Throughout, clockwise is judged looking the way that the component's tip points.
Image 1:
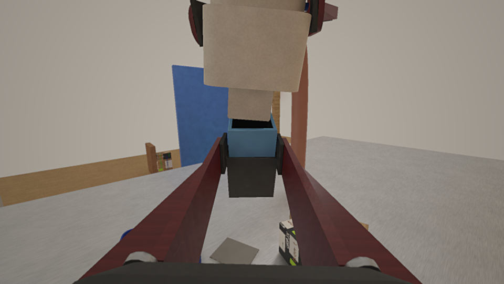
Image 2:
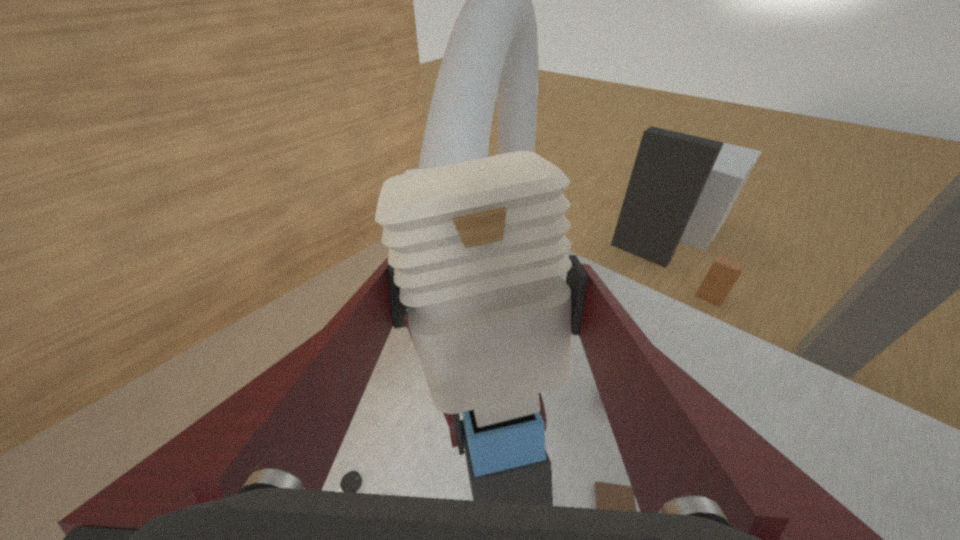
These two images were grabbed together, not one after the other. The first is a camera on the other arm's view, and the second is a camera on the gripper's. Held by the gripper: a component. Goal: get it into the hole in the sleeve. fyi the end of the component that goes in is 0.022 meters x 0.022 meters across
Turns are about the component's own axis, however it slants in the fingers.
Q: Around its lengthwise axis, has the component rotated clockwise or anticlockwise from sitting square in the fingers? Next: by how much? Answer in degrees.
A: 12.9° anticlockwise

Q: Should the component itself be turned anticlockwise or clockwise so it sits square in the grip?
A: Clockwise
